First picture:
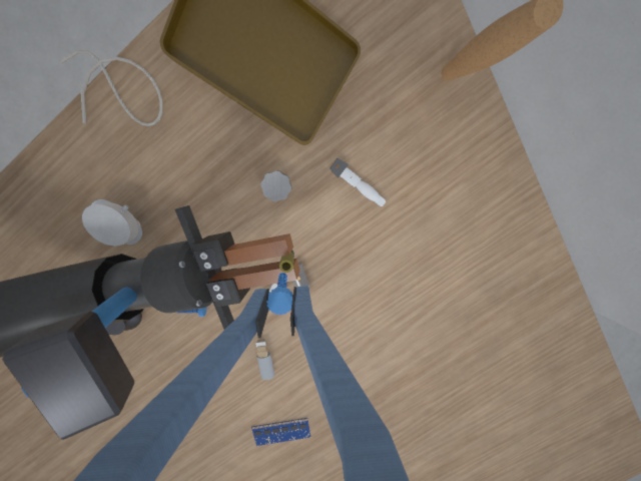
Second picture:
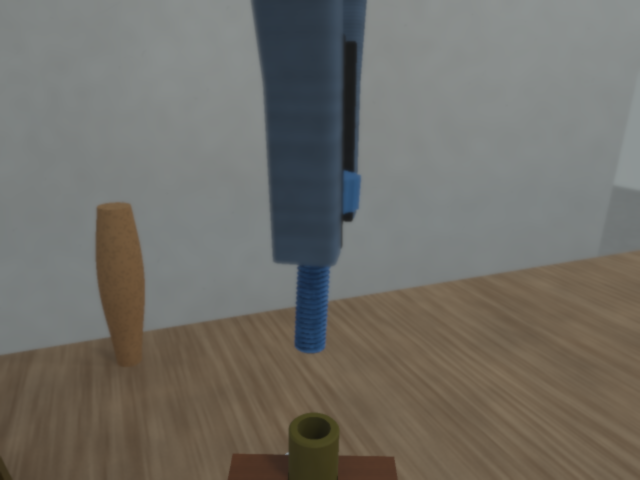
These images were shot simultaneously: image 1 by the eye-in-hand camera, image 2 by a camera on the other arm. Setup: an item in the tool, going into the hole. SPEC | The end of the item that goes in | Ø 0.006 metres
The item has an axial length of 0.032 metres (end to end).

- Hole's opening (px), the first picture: (286, 266)
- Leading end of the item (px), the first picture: (282, 276)
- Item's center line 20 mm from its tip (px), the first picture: (281, 291)
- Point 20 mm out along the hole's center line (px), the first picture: (284, 278)
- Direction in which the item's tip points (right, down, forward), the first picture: [-0.11, -0.31, 0.95]
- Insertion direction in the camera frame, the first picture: [-0.07, -0.29, 0.96]
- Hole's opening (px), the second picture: (314, 427)
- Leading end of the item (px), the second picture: (309, 346)
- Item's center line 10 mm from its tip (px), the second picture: (312, 296)
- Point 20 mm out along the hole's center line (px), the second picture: (315, 338)
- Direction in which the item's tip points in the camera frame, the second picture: [-0.05, 0.96, 0.28]
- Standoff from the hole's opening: 18.9 mm
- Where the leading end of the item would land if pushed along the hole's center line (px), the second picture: (308, 430)
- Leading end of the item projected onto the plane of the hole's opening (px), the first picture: (284, 265)
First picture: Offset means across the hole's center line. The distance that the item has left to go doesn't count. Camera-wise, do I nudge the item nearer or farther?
farther
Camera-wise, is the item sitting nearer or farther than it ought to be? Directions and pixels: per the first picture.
nearer
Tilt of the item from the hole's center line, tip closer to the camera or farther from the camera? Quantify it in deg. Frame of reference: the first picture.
1 deg closer
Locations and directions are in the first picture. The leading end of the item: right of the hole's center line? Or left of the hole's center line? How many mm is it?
1.1 mm left
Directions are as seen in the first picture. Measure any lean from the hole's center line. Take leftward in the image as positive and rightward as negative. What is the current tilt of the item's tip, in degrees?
2°
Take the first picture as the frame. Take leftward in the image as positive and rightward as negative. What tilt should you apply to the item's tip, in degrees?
-2°
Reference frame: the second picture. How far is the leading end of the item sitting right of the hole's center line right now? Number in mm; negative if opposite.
-1.1
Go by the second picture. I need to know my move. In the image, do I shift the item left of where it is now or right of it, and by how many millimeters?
Right of it, 1.1 mm
